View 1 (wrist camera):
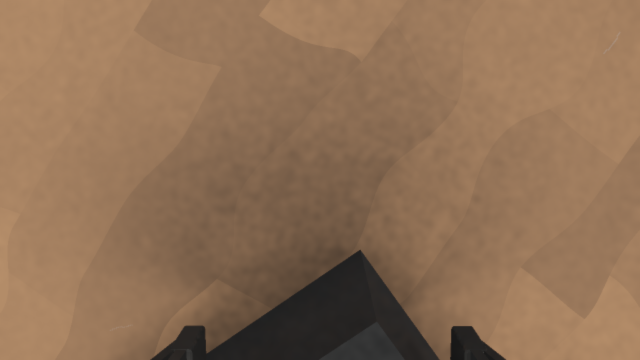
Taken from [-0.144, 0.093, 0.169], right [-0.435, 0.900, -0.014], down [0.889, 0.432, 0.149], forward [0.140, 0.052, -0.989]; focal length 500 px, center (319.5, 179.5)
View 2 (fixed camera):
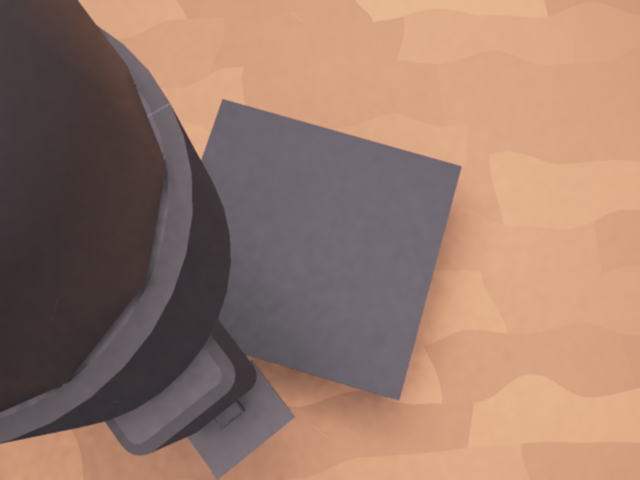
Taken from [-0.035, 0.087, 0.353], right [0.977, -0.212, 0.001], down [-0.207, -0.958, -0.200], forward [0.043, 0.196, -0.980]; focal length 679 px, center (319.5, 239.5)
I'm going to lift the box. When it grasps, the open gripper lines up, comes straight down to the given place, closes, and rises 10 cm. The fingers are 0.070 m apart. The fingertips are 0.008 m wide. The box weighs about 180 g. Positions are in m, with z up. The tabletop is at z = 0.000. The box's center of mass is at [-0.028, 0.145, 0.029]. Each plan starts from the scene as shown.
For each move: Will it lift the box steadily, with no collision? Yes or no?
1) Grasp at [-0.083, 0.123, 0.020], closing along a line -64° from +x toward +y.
No
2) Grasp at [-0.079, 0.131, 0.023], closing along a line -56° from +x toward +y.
No
